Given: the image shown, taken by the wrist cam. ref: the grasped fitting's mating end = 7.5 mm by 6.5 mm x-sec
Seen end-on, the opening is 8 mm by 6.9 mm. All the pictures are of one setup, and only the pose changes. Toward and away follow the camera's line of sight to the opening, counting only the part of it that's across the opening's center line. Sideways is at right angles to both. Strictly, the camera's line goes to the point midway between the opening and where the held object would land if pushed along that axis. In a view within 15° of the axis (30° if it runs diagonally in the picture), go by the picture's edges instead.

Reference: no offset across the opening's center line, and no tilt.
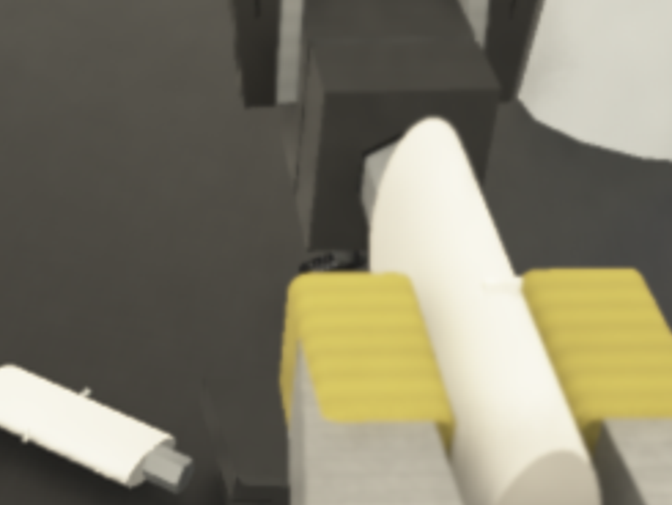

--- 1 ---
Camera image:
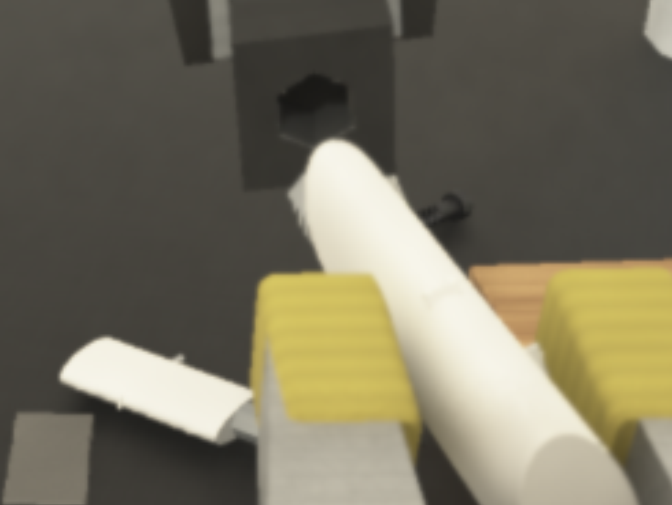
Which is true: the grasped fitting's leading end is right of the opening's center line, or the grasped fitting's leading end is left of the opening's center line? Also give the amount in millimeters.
right, 0.1 mm
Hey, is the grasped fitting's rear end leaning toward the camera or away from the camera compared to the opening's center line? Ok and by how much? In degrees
toward, 1°
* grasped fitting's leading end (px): [327, 192]
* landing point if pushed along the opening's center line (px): [316, 111]

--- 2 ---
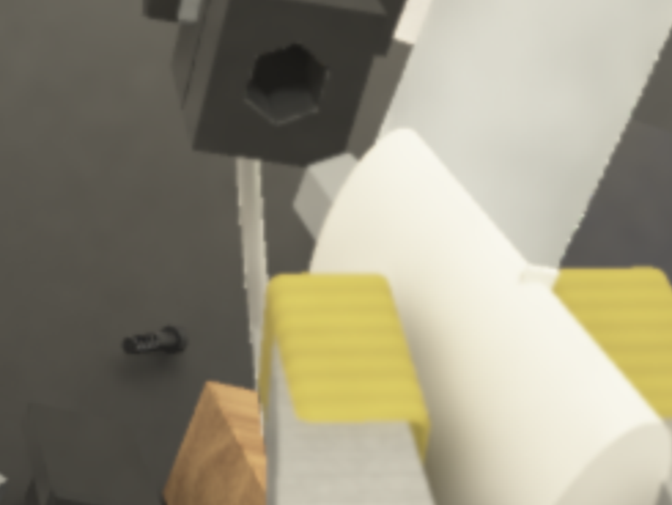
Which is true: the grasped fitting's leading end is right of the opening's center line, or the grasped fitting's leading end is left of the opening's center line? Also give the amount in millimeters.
right, 0.2 mm
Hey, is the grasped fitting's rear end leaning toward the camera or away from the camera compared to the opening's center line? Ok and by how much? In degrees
away, 6°
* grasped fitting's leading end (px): [332, 190]
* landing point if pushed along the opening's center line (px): [305, 124]
